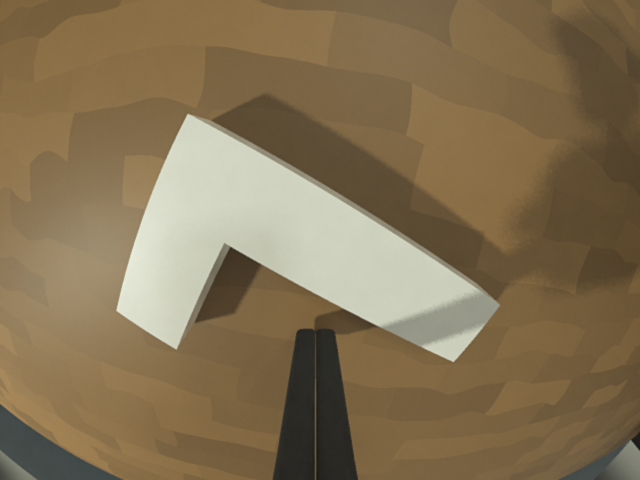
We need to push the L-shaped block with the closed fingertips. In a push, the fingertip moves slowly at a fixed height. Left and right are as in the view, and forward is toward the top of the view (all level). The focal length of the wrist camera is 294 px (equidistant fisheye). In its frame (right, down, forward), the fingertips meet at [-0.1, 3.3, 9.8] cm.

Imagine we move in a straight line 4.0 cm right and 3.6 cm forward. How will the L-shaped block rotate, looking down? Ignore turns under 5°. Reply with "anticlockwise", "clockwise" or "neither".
anticlockwise

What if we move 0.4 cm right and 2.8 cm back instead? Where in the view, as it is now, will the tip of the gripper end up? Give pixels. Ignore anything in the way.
[327, 392]

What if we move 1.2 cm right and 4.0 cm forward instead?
[354, 221]
